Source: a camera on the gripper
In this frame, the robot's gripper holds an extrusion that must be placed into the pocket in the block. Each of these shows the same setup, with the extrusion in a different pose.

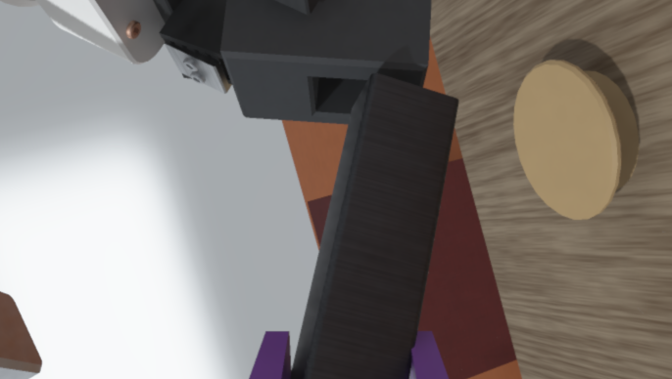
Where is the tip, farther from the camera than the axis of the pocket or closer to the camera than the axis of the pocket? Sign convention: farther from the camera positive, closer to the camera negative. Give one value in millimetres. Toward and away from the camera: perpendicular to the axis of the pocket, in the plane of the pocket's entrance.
-9
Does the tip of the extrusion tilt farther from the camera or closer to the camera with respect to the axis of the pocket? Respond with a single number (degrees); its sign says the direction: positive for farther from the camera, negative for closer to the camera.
4
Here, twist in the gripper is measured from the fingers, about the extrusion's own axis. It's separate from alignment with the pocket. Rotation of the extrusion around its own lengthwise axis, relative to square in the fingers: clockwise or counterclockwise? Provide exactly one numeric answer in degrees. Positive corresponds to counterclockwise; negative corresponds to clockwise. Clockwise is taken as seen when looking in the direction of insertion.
-14
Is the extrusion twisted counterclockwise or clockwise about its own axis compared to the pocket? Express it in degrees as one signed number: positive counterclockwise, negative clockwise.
-13
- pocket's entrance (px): (356, 100)
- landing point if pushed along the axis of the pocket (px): (404, 86)
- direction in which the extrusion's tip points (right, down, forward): [0.20, -0.93, 0.30]
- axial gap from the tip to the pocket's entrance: 5 mm

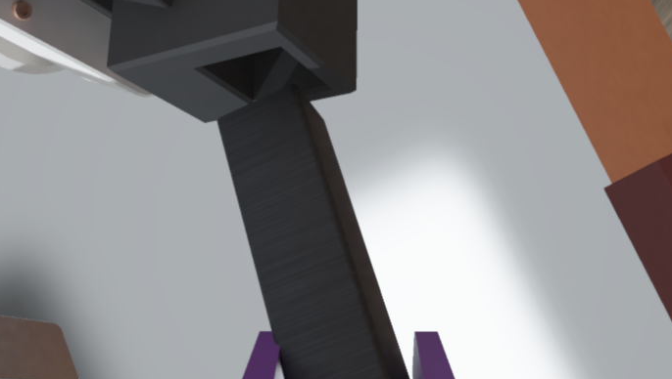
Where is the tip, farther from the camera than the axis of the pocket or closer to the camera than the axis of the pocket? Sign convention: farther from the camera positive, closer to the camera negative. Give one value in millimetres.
7
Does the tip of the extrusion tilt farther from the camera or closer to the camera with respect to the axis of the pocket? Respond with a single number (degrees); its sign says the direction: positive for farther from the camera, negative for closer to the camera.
12
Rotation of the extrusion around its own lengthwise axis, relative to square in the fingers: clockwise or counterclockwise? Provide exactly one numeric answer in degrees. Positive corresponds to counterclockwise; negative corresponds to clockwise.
19
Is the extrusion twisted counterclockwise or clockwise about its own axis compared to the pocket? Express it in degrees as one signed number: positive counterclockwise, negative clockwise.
-10
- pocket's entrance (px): (265, 79)
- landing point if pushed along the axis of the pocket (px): (273, 92)
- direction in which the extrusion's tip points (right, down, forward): [-0.28, -0.88, 0.39]
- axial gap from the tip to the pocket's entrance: 7 mm

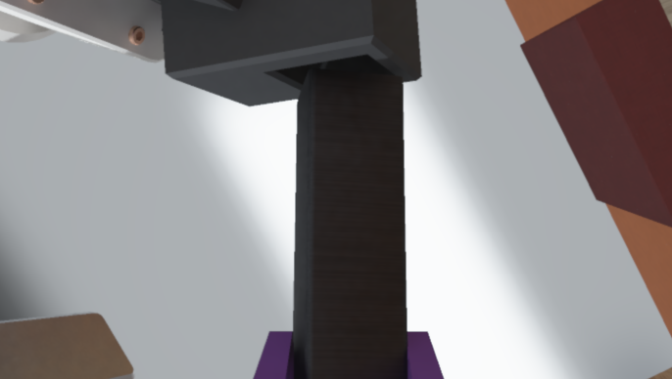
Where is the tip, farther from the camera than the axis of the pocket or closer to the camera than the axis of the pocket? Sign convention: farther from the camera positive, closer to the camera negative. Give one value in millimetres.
4
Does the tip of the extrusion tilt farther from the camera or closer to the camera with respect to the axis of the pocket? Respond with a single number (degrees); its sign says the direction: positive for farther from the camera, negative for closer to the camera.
10
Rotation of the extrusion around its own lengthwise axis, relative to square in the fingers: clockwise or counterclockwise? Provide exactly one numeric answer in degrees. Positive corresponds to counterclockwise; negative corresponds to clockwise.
-12
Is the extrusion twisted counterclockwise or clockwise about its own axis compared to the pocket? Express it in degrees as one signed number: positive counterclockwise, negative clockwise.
-33
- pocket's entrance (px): (334, 75)
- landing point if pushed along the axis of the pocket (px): (346, 79)
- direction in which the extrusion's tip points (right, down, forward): [0.00, -0.98, 0.21]
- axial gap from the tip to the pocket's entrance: 3 mm

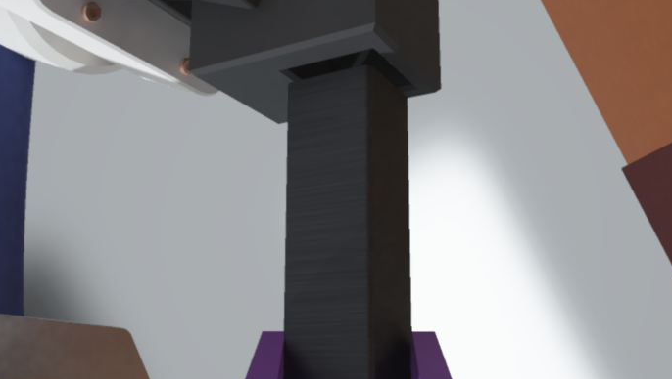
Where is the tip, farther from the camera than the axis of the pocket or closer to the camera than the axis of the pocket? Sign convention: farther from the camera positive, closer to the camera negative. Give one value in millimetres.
0
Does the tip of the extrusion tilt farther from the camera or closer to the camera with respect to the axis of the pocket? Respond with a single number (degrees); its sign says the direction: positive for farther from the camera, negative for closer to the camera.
0
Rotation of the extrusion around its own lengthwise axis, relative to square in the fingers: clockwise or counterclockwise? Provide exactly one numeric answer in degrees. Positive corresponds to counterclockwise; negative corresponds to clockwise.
28
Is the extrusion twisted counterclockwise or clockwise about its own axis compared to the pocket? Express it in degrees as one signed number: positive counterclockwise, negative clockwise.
0
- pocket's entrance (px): (350, 80)
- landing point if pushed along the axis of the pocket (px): (349, 80)
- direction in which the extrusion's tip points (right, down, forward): [0.00, -0.98, 0.21]
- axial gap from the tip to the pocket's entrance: 3 mm

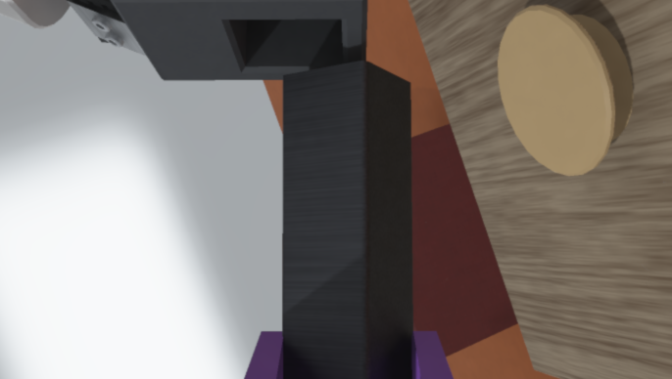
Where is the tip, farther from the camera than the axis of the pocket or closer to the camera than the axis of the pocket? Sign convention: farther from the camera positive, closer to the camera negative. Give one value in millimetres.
7
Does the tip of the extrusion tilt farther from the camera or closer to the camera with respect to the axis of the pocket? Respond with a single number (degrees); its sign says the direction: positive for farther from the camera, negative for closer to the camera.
-9
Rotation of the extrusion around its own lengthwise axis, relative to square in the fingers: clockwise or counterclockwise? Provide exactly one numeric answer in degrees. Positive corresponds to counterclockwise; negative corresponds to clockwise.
32
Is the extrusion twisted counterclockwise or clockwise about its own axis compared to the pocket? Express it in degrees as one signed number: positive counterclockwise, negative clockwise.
31
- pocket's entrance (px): (289, 48)
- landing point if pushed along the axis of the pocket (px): (348, 65)
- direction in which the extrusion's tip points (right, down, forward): [0.00, -1.00, 0.06]
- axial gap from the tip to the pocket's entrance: 3 mm

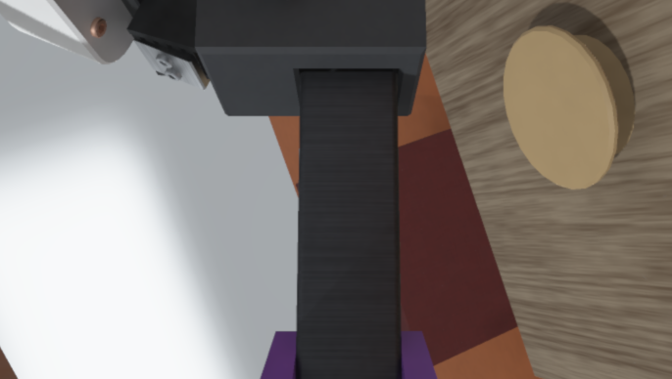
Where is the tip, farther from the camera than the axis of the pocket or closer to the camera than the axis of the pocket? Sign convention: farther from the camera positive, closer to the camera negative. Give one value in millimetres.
0
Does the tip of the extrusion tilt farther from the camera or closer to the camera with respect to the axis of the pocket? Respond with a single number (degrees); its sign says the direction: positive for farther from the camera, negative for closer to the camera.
0
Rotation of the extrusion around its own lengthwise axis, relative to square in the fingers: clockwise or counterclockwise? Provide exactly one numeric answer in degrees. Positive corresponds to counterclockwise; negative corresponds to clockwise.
0
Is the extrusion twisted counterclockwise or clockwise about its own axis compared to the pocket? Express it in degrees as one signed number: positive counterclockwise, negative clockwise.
0
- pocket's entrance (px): (348, 90)
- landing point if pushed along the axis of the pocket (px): (348, 90)
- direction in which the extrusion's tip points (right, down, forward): [0.00, -0.98, 0.21]
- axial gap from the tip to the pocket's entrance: 0 mm

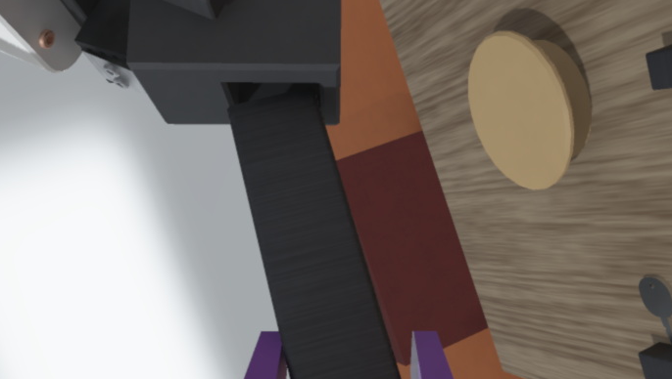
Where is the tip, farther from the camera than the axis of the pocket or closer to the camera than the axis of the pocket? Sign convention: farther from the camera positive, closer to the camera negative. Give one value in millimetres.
0
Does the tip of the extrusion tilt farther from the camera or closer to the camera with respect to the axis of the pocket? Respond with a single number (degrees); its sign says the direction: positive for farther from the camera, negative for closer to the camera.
14
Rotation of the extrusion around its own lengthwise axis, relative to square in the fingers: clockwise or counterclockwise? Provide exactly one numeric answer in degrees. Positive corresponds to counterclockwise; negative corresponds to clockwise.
2
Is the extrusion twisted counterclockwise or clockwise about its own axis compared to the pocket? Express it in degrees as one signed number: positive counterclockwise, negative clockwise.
1
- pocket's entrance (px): (276, 102)
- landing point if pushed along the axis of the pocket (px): (276, 102)
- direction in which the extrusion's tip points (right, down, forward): [-0.26, -0.88, 0.40]
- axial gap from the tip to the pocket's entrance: 5 mm

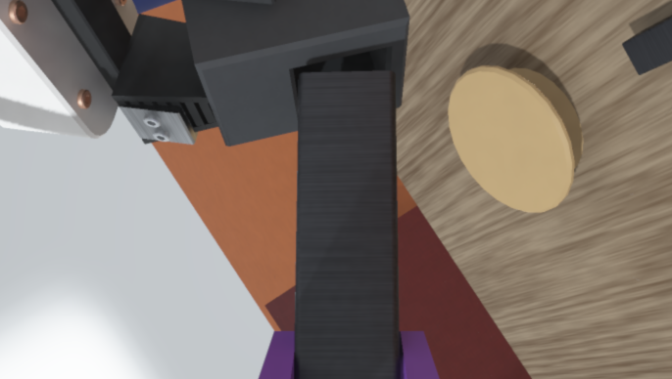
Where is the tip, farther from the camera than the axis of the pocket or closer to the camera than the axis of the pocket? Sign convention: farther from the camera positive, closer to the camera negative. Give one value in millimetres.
-5
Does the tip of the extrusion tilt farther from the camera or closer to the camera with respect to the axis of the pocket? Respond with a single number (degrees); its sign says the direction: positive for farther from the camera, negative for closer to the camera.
-7
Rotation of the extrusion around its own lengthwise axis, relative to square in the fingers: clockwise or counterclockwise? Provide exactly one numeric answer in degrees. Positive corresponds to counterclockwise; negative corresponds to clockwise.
3
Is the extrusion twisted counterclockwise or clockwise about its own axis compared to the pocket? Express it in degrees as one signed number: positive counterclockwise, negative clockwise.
3
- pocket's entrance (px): (342, 86)
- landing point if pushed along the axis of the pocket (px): (343, 73)
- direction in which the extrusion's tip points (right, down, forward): [0.00, -0.98, 0.21]
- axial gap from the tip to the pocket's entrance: 5 mm
